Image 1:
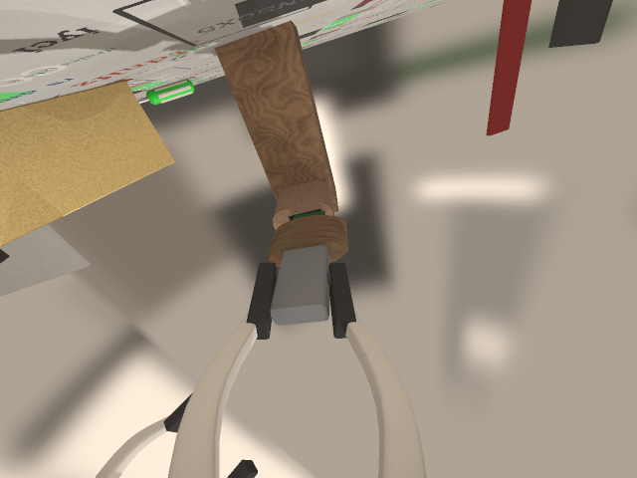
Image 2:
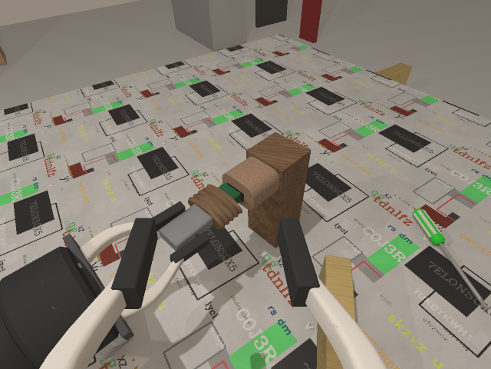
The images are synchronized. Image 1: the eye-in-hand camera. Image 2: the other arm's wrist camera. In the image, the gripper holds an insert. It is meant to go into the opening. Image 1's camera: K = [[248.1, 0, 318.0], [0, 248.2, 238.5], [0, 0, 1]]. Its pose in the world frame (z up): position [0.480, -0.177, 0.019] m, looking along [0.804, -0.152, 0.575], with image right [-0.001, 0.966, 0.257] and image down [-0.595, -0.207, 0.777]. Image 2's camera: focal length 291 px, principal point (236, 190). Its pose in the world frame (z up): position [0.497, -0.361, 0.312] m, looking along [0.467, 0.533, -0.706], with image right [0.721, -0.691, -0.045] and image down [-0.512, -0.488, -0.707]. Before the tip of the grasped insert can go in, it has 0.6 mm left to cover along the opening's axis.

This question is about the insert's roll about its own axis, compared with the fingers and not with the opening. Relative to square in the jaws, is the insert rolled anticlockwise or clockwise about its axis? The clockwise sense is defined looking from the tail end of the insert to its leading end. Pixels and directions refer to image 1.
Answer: anticlockwise
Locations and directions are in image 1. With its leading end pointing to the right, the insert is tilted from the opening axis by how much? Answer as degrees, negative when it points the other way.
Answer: 2
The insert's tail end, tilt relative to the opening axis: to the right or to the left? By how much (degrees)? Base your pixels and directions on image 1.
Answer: left, 2°
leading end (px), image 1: (311, 219)
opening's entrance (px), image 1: (306, 220)
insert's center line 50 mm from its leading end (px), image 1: (304, 269)
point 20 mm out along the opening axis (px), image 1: (305, 236)
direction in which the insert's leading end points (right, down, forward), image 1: [0.04, -0.60, 0.80]
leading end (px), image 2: (232, 191)
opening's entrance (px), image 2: (235, 192)
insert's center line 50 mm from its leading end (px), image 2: (194, 221)
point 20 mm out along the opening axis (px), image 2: (220, 203)
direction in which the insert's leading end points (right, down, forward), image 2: [0.69, -0.54, 0.49]
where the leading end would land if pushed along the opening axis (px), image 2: (233, 191)
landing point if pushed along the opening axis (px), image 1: (311, 219)
